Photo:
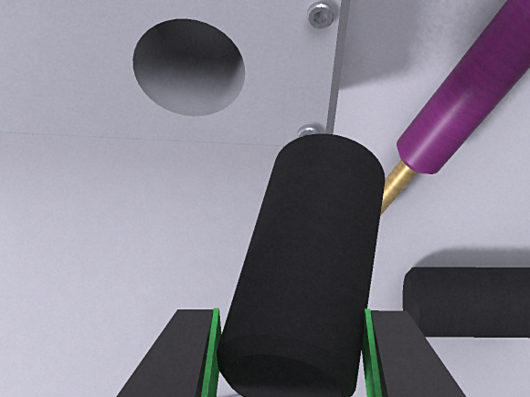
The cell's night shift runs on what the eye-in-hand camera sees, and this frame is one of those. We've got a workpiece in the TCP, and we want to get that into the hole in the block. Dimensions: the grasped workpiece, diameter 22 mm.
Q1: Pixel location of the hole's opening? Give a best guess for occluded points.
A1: (189, 70)
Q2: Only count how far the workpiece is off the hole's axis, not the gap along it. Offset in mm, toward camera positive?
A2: -10.5 mm
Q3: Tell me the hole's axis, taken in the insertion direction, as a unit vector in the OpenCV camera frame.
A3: [0.02, -0.72, 0.69]
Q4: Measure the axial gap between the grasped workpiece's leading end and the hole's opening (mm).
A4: 14.8 mm
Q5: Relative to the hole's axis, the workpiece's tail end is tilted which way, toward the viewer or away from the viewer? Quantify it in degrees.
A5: away, 4 degrees
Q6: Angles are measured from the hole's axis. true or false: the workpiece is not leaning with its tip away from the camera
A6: true
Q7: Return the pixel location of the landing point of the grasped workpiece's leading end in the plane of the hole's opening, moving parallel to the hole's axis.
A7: (328, 124)
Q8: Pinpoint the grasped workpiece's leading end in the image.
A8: (330, 169)
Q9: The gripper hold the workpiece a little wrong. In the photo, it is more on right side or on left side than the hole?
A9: Right side
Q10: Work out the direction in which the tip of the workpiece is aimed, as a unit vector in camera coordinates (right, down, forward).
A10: [0.20, -0.74, 0.64]
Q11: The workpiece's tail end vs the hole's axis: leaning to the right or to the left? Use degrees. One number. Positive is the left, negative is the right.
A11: 10
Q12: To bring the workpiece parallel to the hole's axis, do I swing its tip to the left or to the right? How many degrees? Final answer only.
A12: left, 10 degrees
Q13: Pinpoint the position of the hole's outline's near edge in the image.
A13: (188, 18)
